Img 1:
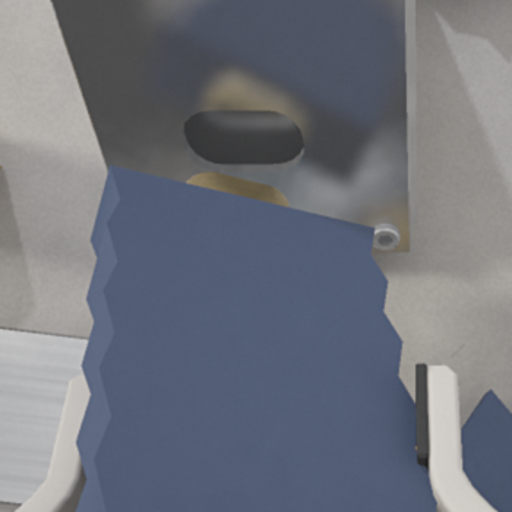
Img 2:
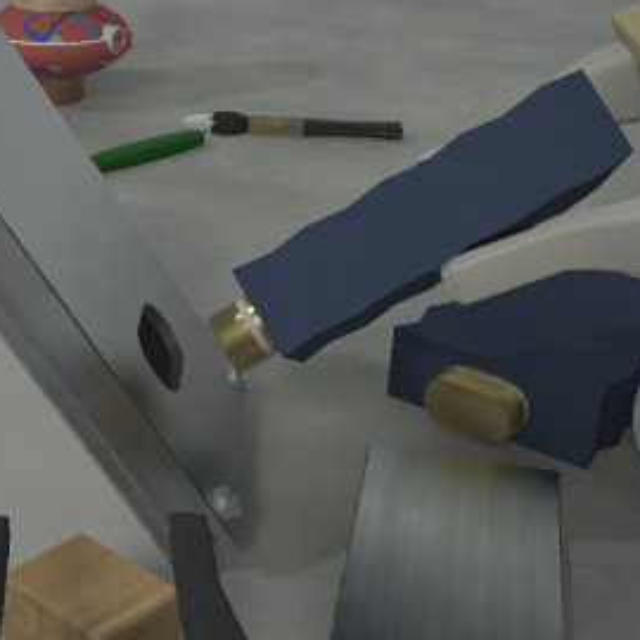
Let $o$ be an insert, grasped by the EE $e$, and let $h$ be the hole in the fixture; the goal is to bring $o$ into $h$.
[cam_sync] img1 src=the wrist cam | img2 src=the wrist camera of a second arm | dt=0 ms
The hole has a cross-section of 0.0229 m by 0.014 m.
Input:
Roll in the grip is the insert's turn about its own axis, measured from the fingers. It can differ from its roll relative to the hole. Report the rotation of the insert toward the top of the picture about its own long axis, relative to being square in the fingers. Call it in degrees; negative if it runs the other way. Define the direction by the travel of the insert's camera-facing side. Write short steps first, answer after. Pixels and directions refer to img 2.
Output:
Across its leading end, its midline runs from (211, 321) to (240, 371)
Square in the fingers, that would run from (211, 323) to (240, 368)
So it's rolled about 26° toward the top of the picture
Final answer: 26

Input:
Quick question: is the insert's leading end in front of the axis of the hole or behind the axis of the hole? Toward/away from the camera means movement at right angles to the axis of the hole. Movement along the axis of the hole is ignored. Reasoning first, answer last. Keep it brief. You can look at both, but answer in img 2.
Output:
Img 2: leading end at (226, 346), hole at (161, 346)
Img 1: leading end at (235, 200), hole at (243, 142)
Let g be the gap along the axis, d the offset away from img 2's camera, and s the offset downward in img 2
s ≈ 5.6 mm
In img 2 it looks 10.4 mm out along the axis: 0.95 g + 0.31 d = 10.4
In img 1 it looks 0.6 mm across the axis (right is positive): 1.0 d - 0.04 s = 0.6
Solving: g = 10.7 mm, d = 0.8 mm
Final answer: Behind

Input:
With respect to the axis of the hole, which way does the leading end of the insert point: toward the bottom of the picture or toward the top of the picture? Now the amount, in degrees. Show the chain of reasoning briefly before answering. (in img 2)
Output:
Leading end at (226, 346)
50 mm back along its center line: (469, 203)
If it were straight, that would be at (475, 211)
The difference has a component of 8.8 px toward the top of the picture
At about 5.76 px/mm, that's 8.8 / 5.76 = 1.5 mm
Its tail end leans asin(1.5 / 50) = 2° that way, so its leading end points toward the bottom of the picture
Final answer: 2° down

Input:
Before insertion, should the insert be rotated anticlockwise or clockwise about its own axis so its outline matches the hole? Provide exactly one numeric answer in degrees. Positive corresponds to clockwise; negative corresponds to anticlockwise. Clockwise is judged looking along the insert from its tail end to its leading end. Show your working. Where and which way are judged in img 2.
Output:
Across its leading end, its midline runs from (211, 321) to (240, 371)
Matched to the hole, that would run from (211, 323) to (240, 368)
So it's rolled about 26° clockwise
Final answer: -26

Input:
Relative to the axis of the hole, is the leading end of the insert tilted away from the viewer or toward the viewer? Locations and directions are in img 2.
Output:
Toward

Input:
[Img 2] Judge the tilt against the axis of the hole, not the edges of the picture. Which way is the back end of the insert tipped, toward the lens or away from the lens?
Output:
Away from the lens
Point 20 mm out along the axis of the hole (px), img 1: (229, 208)
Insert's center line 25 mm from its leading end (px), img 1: (243, 295)
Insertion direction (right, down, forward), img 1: [-0.04, -0.74, 0.67]
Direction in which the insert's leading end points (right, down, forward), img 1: [-0.21, -0.75, 0.63]
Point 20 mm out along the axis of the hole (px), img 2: (253, 295)
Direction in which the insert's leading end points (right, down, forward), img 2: [-0.85, 0.50, 0.17]
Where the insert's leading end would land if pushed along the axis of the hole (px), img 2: (177, 372)
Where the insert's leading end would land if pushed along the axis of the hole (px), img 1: (242, 166)
